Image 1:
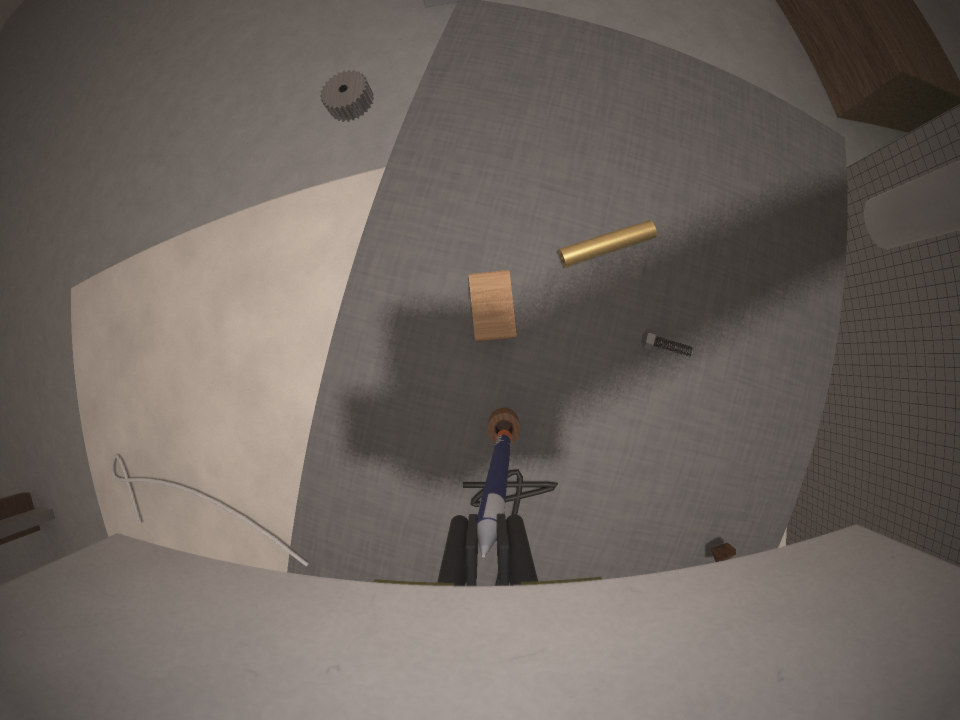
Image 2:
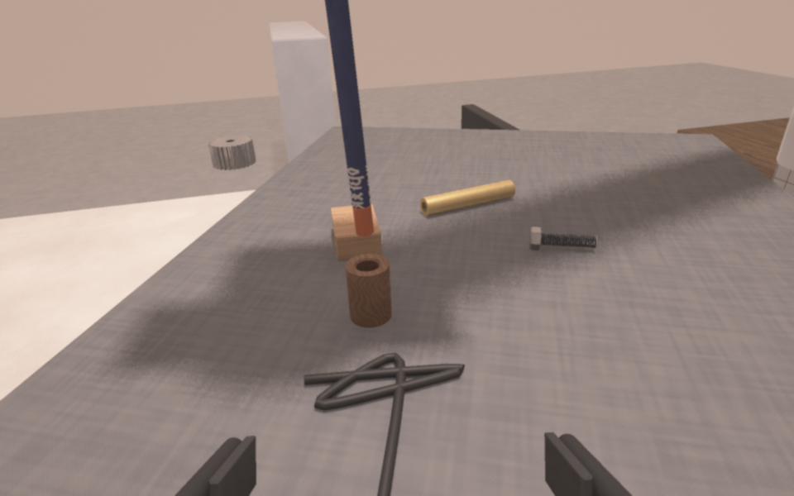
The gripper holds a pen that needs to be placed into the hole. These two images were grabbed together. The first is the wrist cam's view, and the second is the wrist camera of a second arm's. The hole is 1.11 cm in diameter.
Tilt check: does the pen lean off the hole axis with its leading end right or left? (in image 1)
right
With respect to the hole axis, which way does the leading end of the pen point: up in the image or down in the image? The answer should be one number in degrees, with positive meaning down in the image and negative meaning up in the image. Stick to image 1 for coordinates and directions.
-2
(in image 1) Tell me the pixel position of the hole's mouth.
(504, 429)
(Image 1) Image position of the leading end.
(504, 436)
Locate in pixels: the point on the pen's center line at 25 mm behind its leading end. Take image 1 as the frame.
(502, 446)
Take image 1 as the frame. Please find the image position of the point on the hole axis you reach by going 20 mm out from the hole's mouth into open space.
(504, 435)
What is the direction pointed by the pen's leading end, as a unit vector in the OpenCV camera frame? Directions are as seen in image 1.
[0.08, -0.03, 1.00]
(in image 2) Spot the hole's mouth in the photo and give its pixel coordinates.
(367, 264)
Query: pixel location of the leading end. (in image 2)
(365, 233)
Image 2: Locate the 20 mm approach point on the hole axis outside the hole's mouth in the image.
(364, 226)
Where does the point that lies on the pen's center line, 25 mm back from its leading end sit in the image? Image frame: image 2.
(358, 183)
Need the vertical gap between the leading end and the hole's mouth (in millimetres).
17.1
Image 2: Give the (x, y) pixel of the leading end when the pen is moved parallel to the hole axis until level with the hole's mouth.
(367, 265)
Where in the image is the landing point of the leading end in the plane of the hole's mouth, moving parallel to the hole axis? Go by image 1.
(504, 431)
